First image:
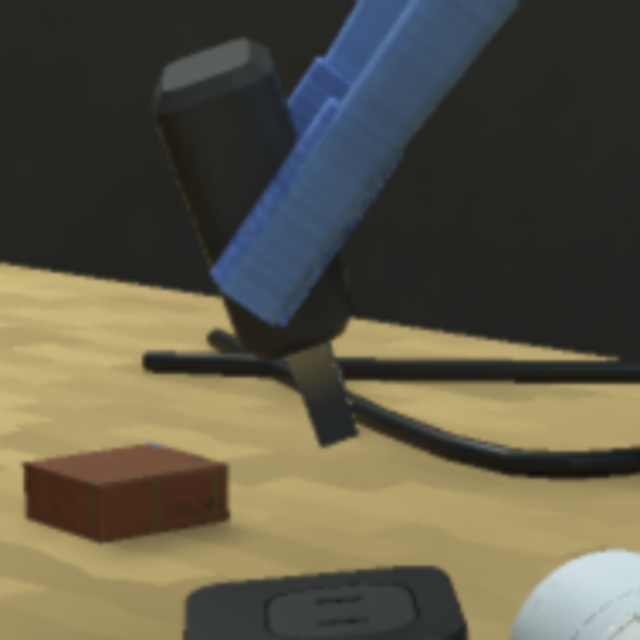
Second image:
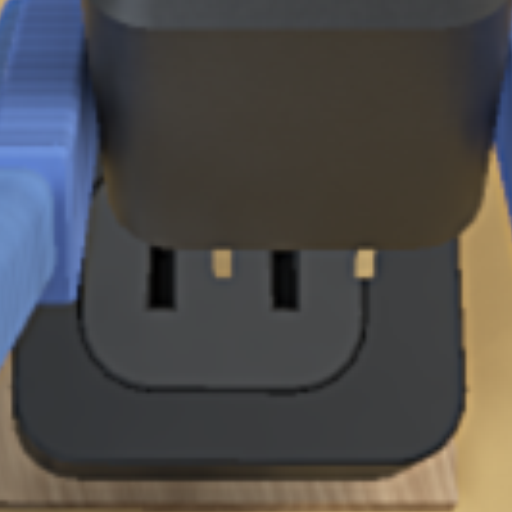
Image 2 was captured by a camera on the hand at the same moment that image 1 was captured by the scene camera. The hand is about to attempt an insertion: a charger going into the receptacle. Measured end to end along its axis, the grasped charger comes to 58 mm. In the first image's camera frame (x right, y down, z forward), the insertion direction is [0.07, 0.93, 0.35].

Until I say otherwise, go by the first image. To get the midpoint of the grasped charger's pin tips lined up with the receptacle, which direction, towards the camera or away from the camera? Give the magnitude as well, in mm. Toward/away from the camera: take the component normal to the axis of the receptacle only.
Towards, 4 mm

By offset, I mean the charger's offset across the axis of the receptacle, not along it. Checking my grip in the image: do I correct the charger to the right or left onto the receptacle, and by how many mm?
Left, 2 mm

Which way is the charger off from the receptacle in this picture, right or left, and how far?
Right, 2 mm

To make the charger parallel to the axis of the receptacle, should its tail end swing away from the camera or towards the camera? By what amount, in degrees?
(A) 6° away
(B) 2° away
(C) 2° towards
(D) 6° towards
A

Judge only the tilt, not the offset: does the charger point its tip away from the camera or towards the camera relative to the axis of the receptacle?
Away

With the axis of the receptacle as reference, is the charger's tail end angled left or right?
Left

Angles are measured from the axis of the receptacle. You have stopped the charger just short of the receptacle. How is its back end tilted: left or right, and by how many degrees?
Left, 14°
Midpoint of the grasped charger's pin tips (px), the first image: (337, 429)
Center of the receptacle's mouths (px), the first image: (341, 609)
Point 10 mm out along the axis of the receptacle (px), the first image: (335, 548)
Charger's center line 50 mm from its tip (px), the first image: (225, 119)
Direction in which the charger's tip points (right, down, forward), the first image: [0.31, 0.84, 0.44]
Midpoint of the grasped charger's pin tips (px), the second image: (293, 246)
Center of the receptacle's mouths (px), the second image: (222, 271)
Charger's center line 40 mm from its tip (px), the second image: (295, 27)
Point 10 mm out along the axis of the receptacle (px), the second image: (231, 255)
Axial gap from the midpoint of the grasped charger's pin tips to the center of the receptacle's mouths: 28 mm
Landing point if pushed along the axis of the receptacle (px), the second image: (262, 293)
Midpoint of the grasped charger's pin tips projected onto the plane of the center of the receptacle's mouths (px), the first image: (353, 602)
